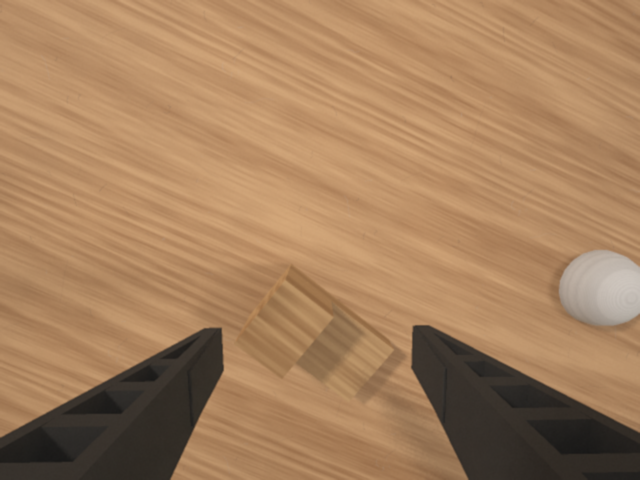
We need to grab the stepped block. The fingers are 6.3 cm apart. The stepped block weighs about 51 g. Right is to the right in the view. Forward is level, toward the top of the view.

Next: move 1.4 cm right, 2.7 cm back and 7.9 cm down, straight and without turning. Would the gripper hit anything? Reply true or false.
true
